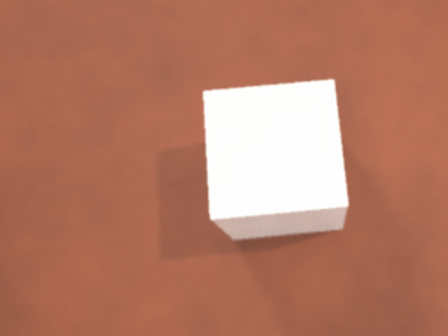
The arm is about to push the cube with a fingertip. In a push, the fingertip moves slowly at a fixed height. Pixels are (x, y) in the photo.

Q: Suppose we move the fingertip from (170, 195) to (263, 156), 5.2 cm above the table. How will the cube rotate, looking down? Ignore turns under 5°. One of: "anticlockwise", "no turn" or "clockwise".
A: no turn
